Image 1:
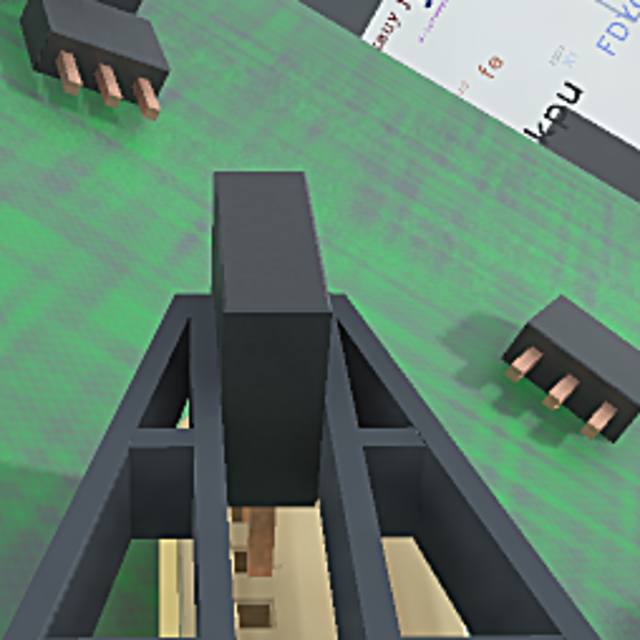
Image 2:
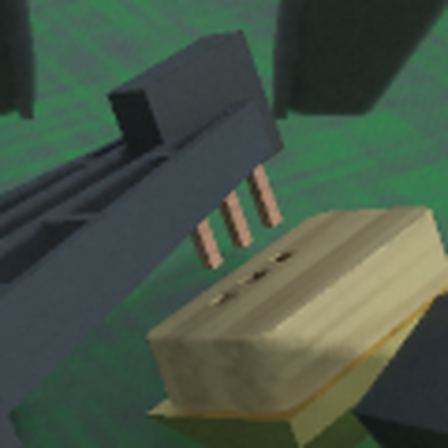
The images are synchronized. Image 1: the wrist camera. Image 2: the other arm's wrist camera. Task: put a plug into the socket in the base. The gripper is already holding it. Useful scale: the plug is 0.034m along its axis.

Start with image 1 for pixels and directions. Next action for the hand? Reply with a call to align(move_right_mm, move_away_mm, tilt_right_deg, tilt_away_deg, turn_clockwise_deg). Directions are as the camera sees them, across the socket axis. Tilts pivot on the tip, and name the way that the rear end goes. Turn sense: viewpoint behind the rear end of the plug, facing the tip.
align(-0.3, -0.2, 0, 0, 0)
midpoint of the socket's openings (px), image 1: x=250, y=558
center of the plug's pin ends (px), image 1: x=254, y=515
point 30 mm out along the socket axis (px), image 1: x=261, y=322
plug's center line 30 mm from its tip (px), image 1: x=266, y=267
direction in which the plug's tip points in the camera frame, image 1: [0.00, 0.82, 0.58]
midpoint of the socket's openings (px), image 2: x=253, y=277
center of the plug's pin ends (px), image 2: x=243, y=244
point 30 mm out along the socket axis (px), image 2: x=193, y=114
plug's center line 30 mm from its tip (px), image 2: x=182, y=80
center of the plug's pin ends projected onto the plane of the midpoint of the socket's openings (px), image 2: x=255, y=276
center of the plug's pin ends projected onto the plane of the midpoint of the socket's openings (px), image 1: x=252, y=557
